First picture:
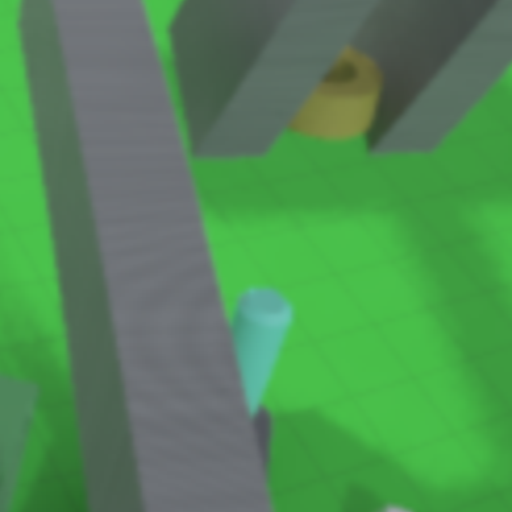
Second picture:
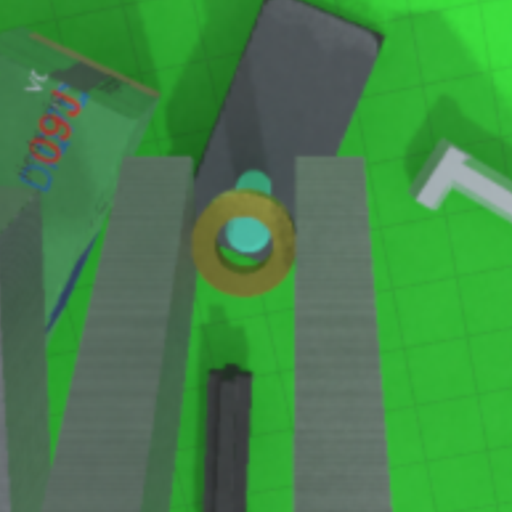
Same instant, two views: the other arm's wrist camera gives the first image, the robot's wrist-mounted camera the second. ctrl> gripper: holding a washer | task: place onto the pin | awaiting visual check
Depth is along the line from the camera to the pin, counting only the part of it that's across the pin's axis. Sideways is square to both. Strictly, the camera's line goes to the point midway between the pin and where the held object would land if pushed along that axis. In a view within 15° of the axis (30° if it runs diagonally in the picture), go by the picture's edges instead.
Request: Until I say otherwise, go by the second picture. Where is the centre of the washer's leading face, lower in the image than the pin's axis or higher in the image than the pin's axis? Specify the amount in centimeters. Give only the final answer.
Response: 0.5 cm higher
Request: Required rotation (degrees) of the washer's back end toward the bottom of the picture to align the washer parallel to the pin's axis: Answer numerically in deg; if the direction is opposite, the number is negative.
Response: 1
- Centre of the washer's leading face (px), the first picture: (314, 107)
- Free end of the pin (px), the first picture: (267, 301)
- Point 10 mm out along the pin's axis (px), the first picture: (286, 243)
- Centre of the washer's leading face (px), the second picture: (246, 238)
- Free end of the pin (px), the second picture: (248, 232)
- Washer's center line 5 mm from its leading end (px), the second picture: (244, 244)
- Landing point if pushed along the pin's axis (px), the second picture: (250, 207)
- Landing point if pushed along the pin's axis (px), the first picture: (259, 279)
